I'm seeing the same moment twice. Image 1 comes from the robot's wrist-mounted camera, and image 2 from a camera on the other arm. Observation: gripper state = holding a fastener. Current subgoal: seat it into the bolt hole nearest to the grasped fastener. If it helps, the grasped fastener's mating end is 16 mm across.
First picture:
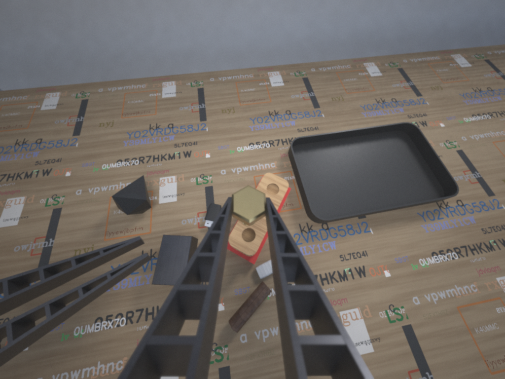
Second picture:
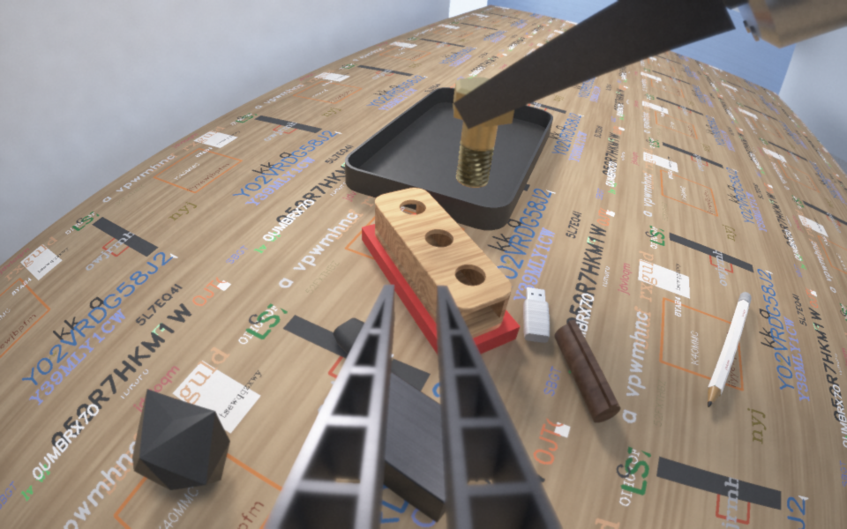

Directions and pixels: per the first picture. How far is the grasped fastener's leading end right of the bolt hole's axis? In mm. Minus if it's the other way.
-0.2

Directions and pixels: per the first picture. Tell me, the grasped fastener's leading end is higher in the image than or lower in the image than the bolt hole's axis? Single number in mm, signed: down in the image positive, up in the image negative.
-7.8

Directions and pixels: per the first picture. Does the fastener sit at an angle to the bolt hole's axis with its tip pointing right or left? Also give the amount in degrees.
0.0 degrees
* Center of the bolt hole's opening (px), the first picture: x=248, y=234
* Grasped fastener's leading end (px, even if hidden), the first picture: x=248, y=217
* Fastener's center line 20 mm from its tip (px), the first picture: x=248, y=212
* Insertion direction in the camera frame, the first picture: [-0.02, 0.38, 0.92]
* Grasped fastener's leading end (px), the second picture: x=472, y=179
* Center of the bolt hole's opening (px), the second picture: x=470, y=274
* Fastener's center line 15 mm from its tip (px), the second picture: x=476, y=152
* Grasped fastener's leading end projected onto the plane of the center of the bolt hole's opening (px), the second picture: x=458, y=269
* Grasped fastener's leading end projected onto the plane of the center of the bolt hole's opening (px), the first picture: x=248, y=228

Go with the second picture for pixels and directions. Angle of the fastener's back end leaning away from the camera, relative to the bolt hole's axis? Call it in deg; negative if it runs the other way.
0.0

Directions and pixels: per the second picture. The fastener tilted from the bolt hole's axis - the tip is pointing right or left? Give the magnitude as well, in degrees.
0.0 degrees

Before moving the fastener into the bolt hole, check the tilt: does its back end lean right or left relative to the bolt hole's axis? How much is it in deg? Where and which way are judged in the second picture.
0.0 degrees

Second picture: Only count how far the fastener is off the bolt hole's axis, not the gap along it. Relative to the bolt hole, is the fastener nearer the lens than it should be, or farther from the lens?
Farther

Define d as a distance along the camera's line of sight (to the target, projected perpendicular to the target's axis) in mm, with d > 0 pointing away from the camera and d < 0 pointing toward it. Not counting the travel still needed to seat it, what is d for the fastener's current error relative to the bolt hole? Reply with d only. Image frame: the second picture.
3.0
